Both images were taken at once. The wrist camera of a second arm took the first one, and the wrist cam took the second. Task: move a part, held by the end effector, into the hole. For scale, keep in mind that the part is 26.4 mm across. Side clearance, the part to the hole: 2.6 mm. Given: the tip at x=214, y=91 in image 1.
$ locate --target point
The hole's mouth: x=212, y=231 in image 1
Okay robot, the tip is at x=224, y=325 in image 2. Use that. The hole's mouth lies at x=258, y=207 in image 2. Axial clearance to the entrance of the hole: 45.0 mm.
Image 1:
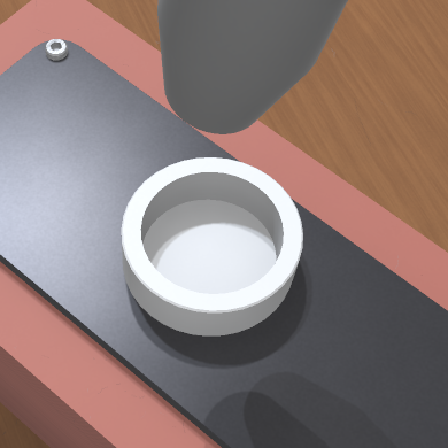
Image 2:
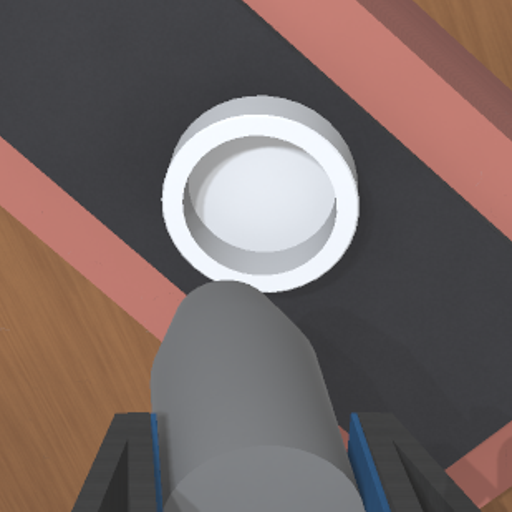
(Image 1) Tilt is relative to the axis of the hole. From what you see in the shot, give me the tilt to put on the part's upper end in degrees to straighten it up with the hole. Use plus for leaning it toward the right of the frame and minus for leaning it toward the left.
-10°

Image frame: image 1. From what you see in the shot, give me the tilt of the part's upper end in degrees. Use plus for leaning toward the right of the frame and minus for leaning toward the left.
10°

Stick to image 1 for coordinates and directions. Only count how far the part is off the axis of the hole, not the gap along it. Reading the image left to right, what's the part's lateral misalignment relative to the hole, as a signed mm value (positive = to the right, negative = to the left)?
-3.0 mm

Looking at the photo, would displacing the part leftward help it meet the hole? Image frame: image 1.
No

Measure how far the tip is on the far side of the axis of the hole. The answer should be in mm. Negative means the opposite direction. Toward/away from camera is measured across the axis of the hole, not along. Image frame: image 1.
-1.6

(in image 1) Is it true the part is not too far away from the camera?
Yes
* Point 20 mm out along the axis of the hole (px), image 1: x=220, y=175
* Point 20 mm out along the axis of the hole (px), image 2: x=252, y=251
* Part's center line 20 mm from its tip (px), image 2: x=237, y=396
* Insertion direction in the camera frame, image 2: [0.18, -0.34, 0.92]
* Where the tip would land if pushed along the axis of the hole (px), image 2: x=243, y=211
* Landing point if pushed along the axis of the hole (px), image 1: x=197, y=235
